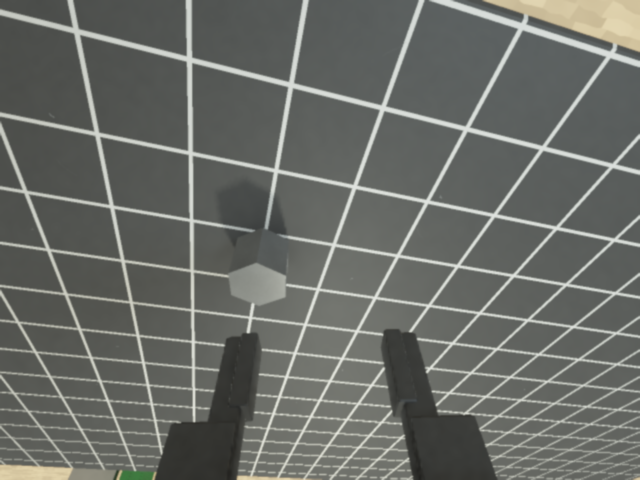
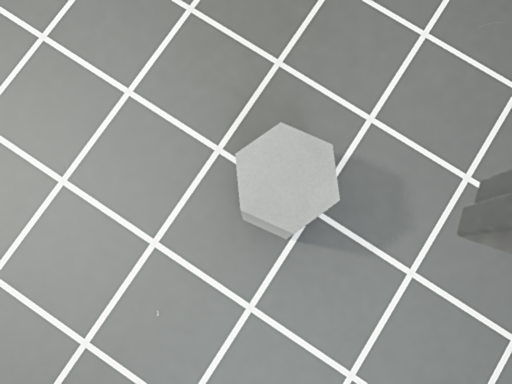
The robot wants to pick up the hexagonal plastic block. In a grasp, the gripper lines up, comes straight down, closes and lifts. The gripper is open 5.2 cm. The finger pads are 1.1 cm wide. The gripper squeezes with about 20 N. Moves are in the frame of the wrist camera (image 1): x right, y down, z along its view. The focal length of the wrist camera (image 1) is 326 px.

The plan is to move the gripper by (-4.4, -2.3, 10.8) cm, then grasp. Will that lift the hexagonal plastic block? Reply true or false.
true

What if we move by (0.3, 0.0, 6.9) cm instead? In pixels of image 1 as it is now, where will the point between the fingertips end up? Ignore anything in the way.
(325, 307)

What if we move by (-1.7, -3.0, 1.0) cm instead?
(283, 267)

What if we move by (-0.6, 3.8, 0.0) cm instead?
(307, 429)

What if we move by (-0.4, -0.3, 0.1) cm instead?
(312, 332)

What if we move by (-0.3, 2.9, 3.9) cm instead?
(315, 371)

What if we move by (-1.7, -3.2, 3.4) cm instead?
(289, 259)

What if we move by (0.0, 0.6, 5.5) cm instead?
(320, 321)

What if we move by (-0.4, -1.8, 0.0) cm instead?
(311, 297)
